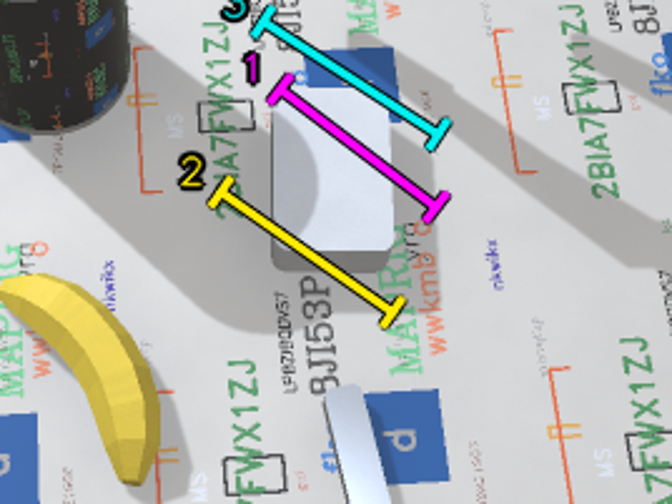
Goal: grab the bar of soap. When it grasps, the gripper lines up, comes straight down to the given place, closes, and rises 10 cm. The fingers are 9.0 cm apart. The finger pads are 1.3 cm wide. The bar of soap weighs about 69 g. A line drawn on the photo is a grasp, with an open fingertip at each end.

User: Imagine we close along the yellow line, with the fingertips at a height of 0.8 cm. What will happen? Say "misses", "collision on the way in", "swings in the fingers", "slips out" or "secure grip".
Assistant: slips out
